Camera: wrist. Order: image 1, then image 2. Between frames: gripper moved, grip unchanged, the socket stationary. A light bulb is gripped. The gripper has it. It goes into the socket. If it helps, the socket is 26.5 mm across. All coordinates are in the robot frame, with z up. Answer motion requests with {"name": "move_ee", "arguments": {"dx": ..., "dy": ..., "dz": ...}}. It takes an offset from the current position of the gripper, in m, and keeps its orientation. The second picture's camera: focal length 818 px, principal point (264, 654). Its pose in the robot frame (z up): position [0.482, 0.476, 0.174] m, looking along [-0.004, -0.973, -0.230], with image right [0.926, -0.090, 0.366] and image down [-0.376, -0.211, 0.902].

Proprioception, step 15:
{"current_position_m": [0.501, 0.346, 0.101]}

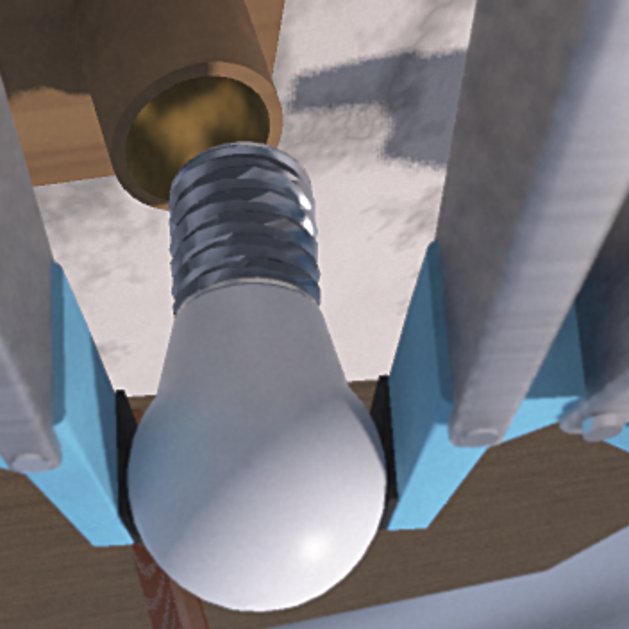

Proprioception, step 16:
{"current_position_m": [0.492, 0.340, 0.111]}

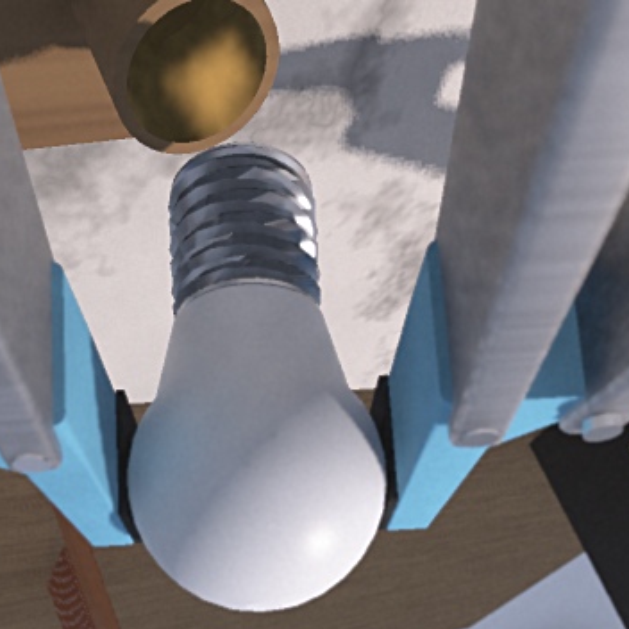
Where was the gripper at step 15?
[0.501, 0.346, 0.101]
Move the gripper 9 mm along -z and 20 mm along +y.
{"name": "move_ee", "arguments": {"dx": 0.000, "dy": 0.020, "dz": -0.009}}
